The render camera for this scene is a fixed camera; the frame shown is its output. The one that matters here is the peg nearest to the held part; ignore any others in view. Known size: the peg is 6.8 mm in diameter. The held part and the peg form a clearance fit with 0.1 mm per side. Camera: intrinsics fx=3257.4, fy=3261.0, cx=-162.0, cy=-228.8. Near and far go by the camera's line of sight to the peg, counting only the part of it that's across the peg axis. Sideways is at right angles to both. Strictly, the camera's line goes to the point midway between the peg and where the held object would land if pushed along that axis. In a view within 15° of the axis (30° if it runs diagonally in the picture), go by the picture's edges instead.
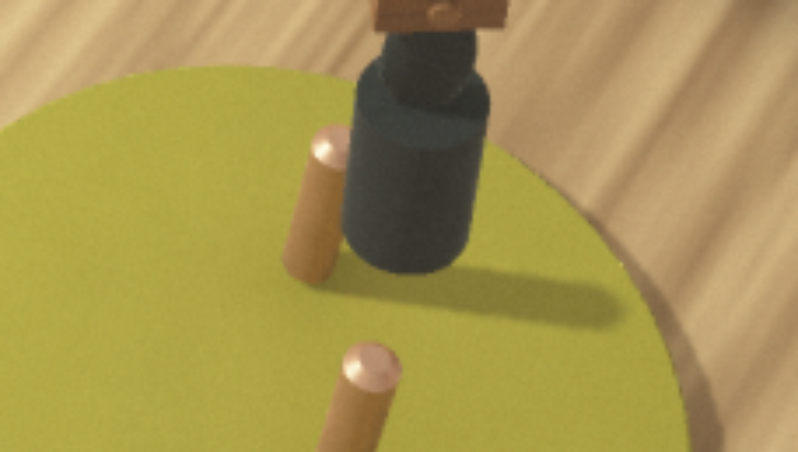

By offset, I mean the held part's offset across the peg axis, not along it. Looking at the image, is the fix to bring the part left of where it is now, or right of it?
The fix is to bring it right.

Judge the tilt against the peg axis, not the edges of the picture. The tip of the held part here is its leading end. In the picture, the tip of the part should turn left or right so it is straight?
left

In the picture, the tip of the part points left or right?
right

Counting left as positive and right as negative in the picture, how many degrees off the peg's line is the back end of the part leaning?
6°

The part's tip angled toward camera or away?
toward
